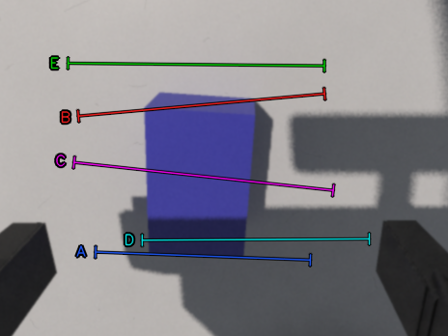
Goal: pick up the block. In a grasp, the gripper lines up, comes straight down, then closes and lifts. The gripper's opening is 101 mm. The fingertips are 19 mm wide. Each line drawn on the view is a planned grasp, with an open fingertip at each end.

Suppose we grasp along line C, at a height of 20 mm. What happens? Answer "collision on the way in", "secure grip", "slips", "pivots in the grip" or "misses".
secure grip
